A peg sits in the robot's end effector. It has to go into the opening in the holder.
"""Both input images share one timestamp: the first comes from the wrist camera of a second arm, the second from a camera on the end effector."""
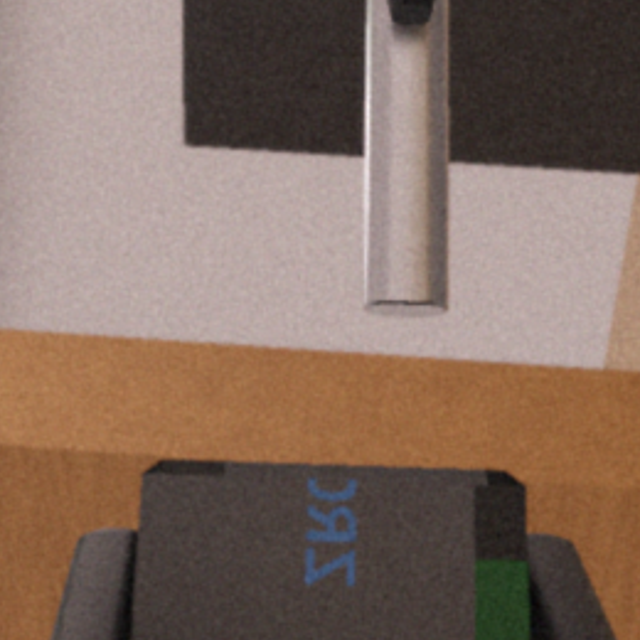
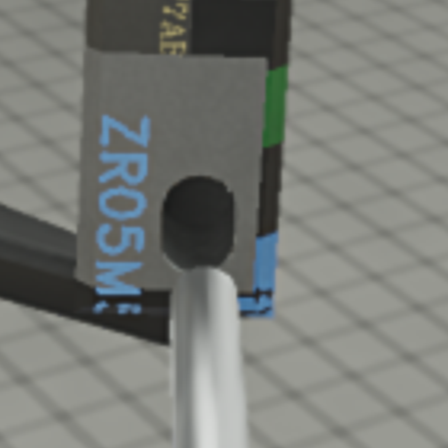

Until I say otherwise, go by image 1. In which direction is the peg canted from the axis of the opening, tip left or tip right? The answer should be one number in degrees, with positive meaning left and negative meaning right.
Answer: 0
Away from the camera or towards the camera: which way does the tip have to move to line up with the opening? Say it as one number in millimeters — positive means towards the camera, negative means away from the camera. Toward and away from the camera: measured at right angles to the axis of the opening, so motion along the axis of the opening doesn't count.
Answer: 0
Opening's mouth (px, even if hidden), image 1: (404, 483)
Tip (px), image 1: (405, 310)
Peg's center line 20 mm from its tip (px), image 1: (407, 120)
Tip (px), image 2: (203, 310)
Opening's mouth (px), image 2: (198, 225)
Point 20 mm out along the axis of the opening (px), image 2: (204, 329)
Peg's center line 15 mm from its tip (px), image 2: (208, 400)
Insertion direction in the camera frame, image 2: [-0.01, -0.28, 0.96]
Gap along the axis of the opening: 17 mm
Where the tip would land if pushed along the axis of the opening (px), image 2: (198, 225)
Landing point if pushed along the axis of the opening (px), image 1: (404, 483)
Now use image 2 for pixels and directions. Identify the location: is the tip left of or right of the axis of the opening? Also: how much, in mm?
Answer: 0 mm
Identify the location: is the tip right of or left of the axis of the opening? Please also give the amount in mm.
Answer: 0 mm
